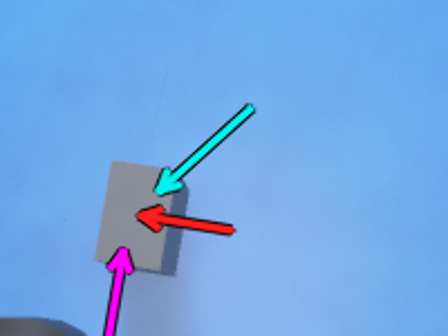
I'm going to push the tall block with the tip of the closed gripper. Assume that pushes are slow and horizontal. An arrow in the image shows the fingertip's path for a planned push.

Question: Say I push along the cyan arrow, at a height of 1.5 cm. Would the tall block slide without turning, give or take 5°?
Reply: No.
